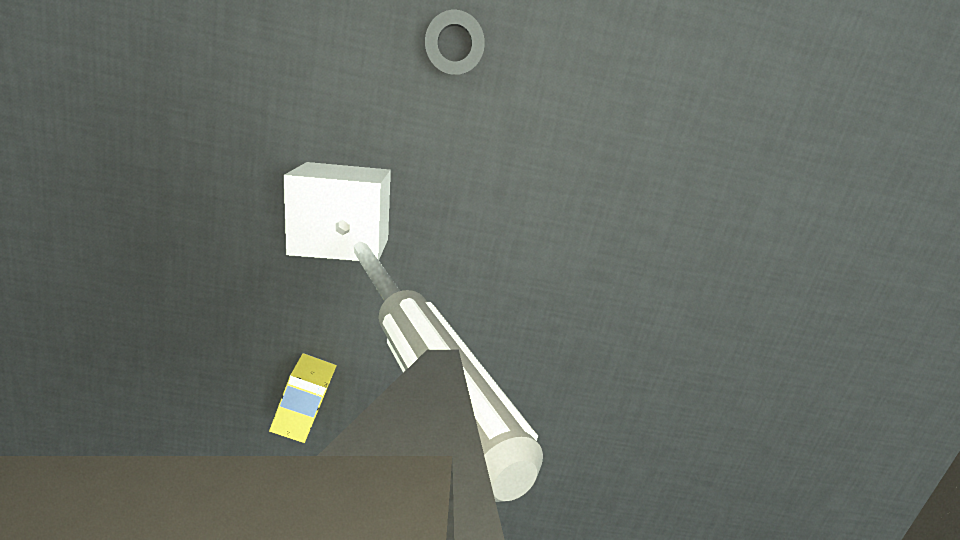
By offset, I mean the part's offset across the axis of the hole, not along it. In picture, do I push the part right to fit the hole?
No

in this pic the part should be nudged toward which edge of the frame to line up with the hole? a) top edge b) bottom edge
a

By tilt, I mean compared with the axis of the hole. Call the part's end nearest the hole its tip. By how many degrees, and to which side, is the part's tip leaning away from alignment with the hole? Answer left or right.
22 degrees, left

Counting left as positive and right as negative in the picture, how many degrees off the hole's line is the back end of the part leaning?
-22°

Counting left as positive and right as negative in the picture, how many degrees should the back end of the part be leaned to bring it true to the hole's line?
22°

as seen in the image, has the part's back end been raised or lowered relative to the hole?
it's been lowered.

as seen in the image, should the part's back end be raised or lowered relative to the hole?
it should be raised.

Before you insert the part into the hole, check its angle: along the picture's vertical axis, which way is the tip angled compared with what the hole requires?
Up
